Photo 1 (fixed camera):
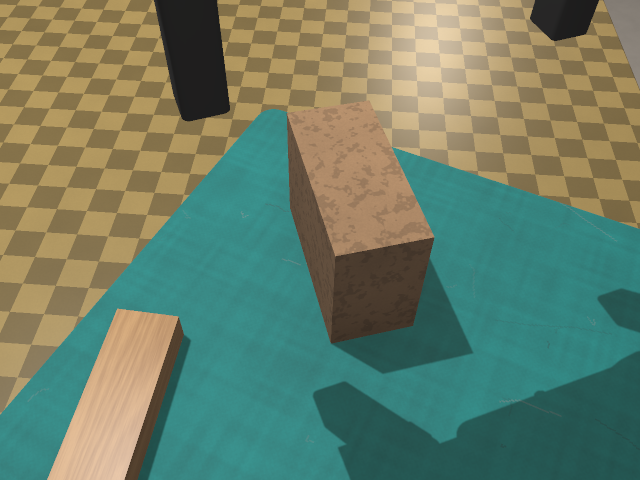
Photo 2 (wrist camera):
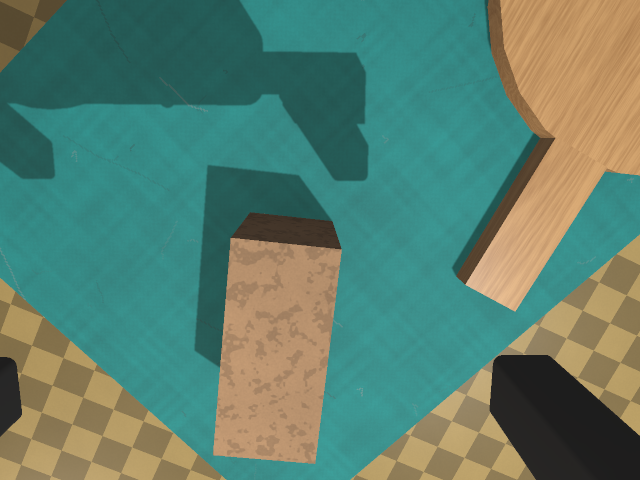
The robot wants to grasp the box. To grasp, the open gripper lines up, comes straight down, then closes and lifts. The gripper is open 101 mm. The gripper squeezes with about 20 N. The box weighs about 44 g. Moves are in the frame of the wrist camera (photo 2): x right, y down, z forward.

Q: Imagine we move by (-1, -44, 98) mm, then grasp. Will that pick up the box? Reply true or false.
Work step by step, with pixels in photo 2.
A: Open fingertips: (159, 208) and (407, 209)
Their height above the table: 19 mm
Way in: clear.
The fingers overlap it by 42 mm from their tips.
They meet a corner or a slope.
That's too steep for friction to hold.
Answer: false

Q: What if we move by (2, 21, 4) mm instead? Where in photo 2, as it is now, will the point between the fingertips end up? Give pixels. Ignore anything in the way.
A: (267, 473)

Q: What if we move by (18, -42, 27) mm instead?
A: (335, 202)

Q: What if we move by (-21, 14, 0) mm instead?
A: (159, 451)

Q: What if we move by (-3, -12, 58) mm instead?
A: (270, 299)
